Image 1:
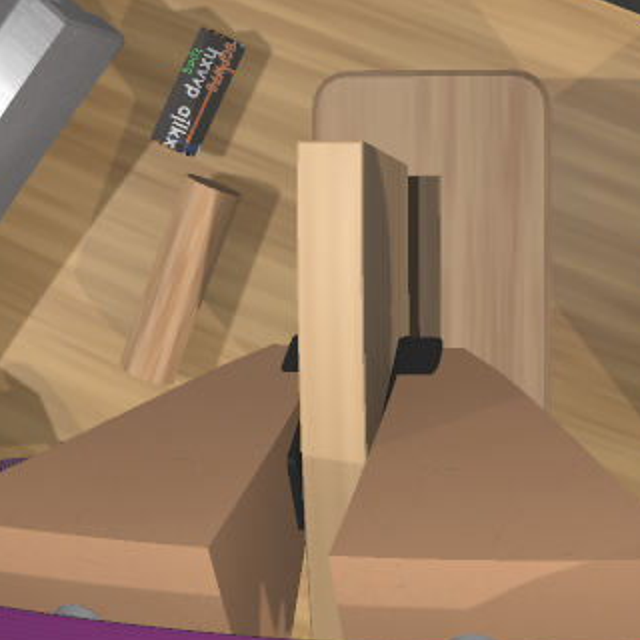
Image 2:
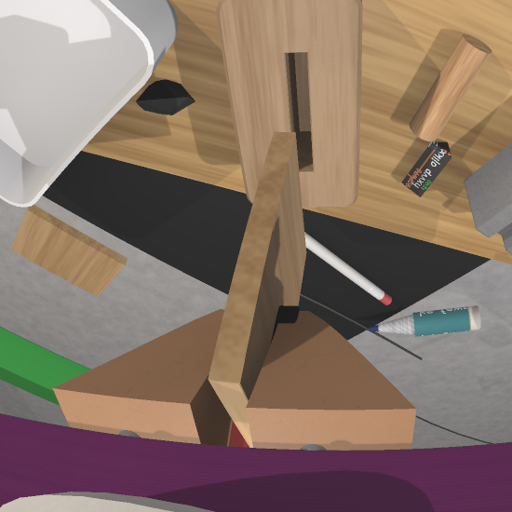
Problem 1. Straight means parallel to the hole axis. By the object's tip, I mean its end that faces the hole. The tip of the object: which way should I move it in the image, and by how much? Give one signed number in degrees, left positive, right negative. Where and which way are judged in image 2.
3.8°

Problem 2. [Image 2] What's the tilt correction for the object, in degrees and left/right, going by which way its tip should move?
3.8° left

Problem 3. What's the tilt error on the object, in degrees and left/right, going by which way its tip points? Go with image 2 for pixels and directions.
3.8° right

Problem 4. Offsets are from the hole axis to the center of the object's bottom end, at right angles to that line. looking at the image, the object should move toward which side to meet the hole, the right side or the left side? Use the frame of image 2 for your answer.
the left side

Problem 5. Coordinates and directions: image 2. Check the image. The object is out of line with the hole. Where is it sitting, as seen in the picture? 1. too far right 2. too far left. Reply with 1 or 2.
1

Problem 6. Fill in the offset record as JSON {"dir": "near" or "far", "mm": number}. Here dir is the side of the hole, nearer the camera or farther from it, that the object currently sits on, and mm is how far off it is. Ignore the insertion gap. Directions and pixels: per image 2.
{"dir": "far", "mm": 2.8}

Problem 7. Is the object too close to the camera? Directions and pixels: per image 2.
No.

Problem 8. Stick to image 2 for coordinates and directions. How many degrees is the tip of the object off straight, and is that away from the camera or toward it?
2.1°, toward the camera

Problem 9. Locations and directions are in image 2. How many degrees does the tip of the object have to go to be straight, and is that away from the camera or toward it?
2.1°, away from the camera
